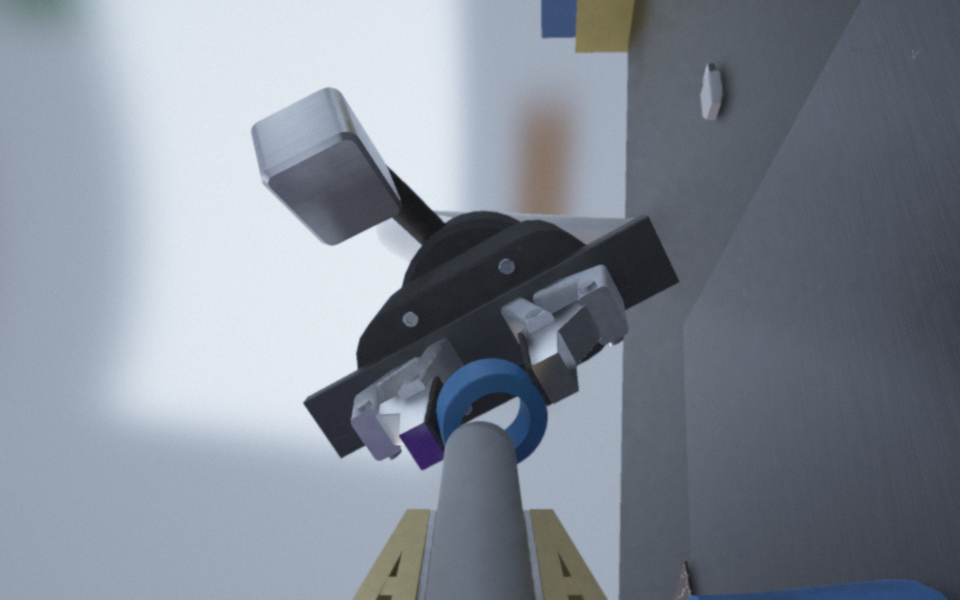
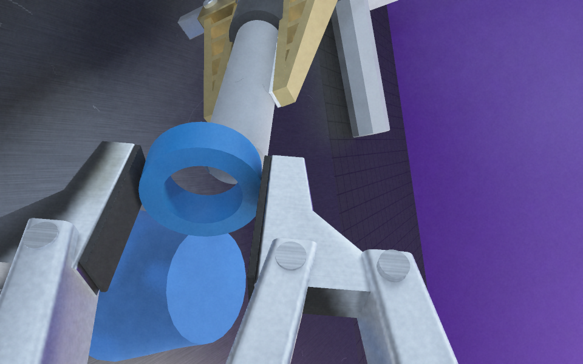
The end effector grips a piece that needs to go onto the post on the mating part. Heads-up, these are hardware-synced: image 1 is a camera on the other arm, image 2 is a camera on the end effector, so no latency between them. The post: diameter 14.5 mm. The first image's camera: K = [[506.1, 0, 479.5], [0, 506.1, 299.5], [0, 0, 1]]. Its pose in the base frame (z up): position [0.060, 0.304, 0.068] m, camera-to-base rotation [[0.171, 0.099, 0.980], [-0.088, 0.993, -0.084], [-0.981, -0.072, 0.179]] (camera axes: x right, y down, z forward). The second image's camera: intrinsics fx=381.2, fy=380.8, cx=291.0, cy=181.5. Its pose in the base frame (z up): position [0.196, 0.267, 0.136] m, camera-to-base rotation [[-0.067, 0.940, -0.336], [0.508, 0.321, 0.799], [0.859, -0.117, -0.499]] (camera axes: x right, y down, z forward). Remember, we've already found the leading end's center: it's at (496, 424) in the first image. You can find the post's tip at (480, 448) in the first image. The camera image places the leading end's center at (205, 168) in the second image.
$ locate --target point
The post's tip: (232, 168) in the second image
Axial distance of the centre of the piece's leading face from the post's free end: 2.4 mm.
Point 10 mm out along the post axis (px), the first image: (480, 425)
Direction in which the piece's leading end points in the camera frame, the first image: [0.20, 0.27, -0.94]
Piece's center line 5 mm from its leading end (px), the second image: (204, 184)
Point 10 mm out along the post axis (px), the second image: (224, 205)
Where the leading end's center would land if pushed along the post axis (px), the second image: (208, 160)
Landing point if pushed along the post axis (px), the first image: (496, 430)

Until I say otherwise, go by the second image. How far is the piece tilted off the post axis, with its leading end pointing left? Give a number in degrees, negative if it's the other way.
6

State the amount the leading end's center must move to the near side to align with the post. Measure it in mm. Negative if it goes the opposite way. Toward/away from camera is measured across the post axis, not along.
-1

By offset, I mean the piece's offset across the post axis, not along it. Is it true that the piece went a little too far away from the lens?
No

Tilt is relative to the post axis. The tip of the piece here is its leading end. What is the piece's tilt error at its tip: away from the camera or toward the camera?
The tip is off by 10° away from the camera.

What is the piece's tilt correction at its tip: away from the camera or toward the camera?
The tip needs 10° toward the camera.
